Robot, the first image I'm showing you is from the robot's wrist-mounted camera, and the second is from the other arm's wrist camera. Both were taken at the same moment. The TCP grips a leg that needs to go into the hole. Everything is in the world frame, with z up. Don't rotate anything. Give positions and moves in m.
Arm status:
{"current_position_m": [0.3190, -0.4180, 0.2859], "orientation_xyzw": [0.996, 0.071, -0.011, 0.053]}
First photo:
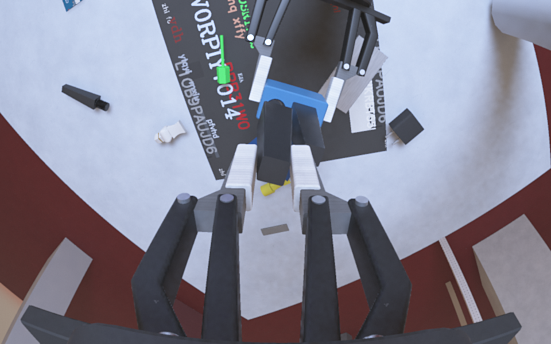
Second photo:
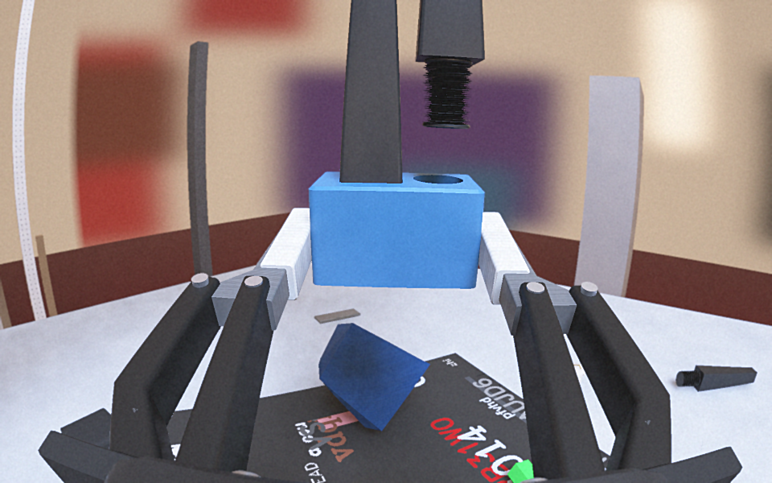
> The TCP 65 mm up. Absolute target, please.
[0.3190, -0.4180, 0.3509]
